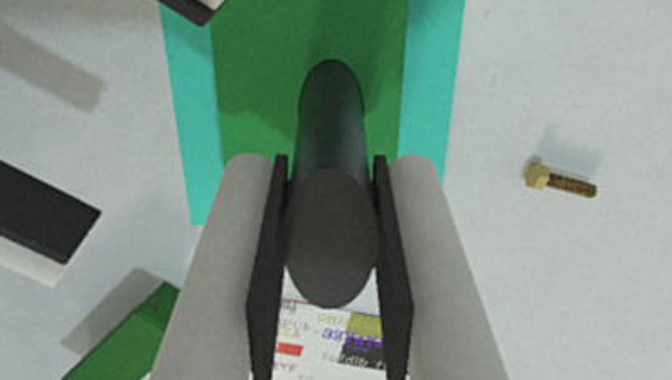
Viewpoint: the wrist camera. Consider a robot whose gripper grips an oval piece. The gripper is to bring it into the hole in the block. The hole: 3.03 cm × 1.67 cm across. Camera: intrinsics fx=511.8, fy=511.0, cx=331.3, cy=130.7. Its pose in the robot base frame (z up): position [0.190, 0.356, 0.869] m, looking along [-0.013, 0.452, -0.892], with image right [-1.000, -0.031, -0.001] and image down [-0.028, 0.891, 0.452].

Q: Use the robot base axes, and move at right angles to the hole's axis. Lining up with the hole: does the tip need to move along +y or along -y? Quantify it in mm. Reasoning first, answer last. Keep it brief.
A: Move right ≈ 0.0 mm, along [-1.00, -0.03, 0.00]
Move to the far side ≈ 0.0 mm, along [-0.03, 1.00, 0.00]
y: 0.0 × -0.03 + 0.0 × 1.0 = 0.0 mm
Answer: 0.0 mm
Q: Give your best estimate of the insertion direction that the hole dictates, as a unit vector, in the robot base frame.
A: [0.00, 0.00, -1.00]
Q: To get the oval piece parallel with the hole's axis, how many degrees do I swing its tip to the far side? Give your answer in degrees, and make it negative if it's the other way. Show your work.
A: If it were straight, the oval piece would be seen about 25° from end-on
It's seen about 25° from end-on
Its back end leans 25 - 25 = 0°
Answer: 0
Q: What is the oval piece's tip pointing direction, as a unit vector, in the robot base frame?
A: [0.00, 0.00, -1.00]
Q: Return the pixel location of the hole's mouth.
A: [331, 115]
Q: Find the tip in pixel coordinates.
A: [331, 116]
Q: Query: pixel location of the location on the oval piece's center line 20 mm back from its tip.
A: [330, 155]
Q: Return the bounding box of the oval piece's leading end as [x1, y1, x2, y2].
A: [299, 61, 362, 165]
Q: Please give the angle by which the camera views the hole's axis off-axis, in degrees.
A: 25°
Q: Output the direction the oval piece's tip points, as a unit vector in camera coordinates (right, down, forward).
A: [0.00, -0.45, 0.89]
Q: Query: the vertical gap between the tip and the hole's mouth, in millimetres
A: 0.2 mm
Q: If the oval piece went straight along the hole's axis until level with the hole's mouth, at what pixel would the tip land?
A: [331, 115]
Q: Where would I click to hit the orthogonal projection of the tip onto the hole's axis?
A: [331, 116]
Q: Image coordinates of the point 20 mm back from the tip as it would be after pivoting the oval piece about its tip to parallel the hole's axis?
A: [330, 155]
